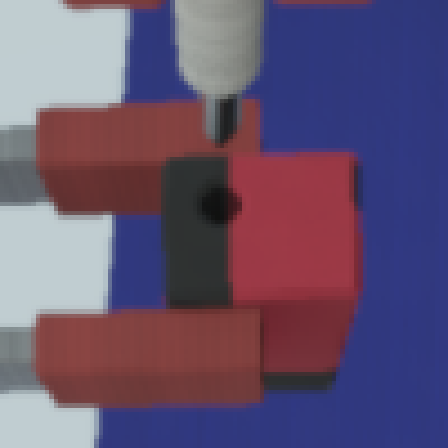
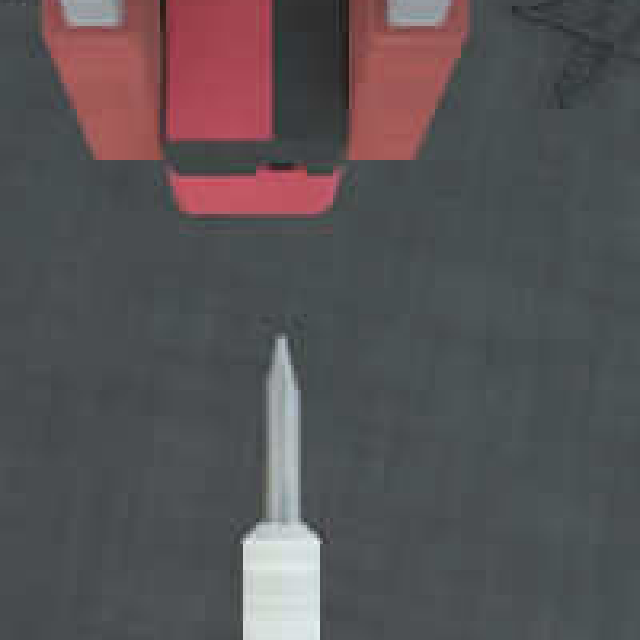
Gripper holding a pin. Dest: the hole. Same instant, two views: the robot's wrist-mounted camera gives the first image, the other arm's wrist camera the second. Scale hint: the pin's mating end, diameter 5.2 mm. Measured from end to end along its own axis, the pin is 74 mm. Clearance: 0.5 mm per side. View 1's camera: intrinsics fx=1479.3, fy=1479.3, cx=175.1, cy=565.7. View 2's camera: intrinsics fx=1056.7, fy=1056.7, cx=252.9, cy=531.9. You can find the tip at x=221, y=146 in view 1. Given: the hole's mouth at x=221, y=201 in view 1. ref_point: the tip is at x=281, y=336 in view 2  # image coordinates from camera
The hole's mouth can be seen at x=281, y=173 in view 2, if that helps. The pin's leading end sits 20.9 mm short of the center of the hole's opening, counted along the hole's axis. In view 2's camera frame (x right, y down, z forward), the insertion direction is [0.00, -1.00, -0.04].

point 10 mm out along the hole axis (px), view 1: x=221, y=176
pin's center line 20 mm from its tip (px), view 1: x=220, y=80
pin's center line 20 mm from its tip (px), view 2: x=281, y=489
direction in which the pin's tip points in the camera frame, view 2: [0.00, -1.00, -0.03]
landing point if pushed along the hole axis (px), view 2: x=281, y=173
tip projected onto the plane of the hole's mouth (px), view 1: x=221, y=201
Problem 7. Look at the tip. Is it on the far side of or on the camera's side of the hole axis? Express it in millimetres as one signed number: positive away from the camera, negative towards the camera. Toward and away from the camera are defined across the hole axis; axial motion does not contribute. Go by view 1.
0
